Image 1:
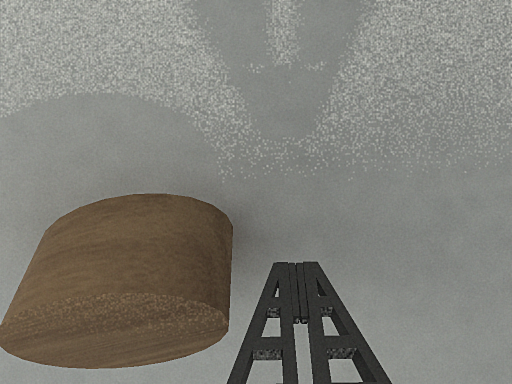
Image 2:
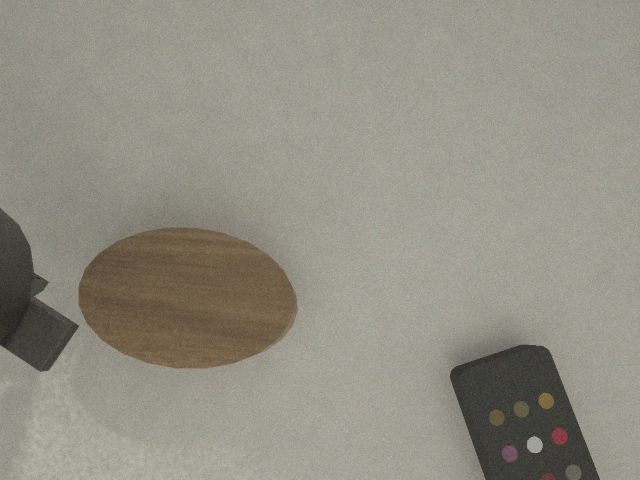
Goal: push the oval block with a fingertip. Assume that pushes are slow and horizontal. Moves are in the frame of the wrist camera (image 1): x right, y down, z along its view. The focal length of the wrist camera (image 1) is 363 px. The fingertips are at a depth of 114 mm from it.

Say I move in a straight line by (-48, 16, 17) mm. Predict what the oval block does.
It slides along with almost no turn.

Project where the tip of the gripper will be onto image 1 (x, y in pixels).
(156, 301)

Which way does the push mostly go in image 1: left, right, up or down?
left

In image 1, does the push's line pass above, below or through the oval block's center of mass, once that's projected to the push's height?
Through it

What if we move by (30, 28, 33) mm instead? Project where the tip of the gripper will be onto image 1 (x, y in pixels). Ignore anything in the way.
(360, 317)

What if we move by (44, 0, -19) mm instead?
(470, 280)

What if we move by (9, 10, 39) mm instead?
(307, 271)

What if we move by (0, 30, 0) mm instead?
(295, 361)
